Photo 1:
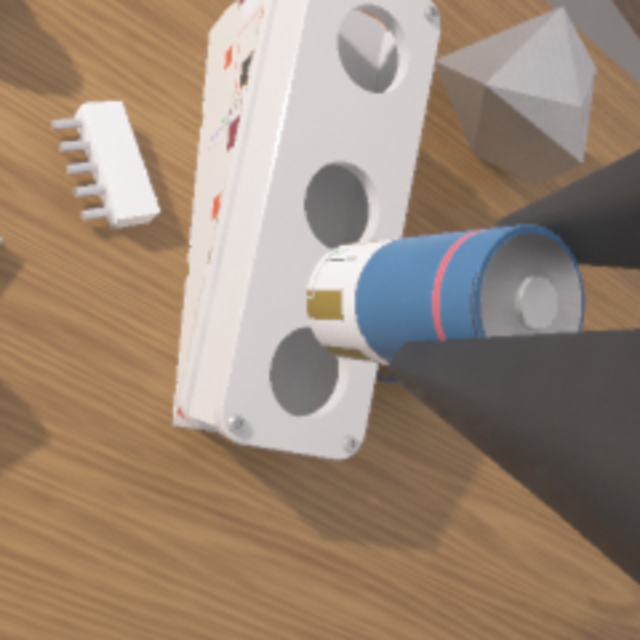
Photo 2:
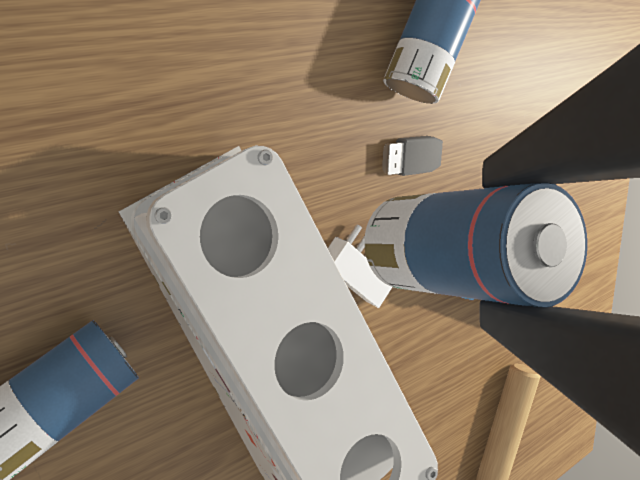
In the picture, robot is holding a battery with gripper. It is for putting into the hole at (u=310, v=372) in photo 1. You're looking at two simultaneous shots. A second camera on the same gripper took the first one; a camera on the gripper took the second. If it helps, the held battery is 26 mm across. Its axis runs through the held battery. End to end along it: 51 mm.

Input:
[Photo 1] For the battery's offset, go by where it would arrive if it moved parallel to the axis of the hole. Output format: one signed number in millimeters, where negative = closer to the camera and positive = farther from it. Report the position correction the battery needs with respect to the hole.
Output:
22
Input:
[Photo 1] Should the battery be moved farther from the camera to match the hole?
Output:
Yes
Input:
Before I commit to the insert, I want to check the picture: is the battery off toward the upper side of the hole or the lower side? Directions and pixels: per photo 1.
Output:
It's off toward the upper side in the picture.
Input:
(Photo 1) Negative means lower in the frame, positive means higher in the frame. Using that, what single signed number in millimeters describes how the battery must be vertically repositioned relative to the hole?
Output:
-19 mm
